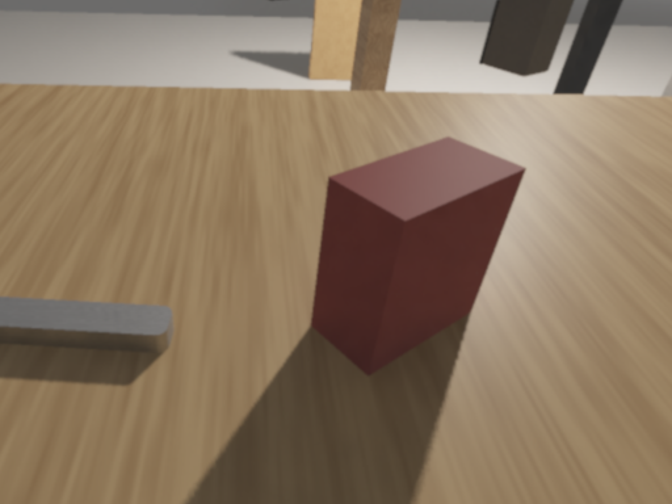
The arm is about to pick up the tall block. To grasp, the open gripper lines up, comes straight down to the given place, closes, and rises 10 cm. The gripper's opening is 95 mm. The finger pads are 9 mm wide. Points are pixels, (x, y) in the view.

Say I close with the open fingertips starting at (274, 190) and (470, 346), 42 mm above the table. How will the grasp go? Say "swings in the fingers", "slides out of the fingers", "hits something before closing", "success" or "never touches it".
success
